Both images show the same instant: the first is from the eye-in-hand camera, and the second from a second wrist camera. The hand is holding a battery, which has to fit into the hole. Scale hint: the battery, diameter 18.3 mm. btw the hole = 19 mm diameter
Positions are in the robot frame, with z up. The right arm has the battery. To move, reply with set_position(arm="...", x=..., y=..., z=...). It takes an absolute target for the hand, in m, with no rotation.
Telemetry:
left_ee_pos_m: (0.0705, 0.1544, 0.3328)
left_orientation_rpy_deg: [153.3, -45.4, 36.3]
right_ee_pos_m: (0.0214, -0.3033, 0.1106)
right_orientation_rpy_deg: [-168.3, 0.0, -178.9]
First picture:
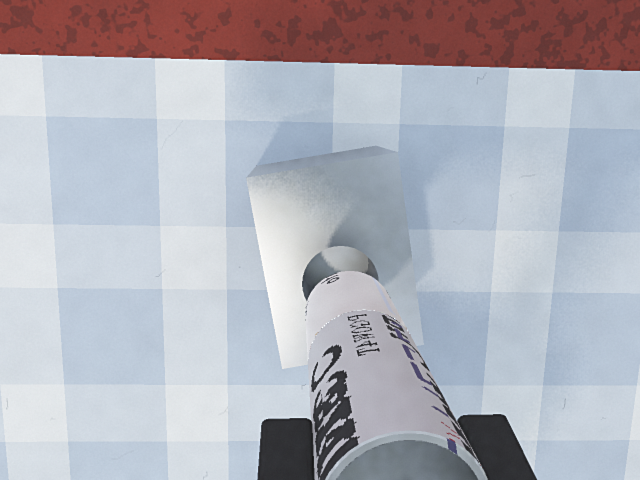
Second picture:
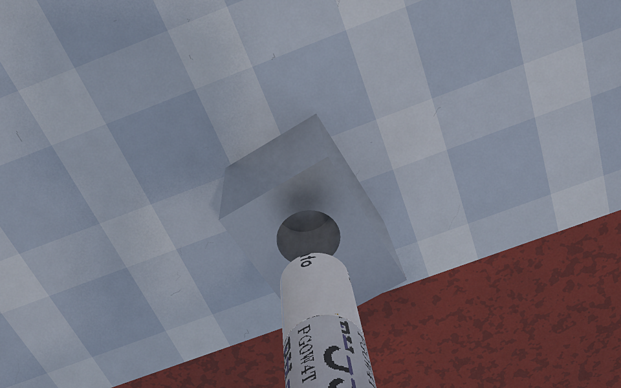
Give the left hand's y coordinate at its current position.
0.1544
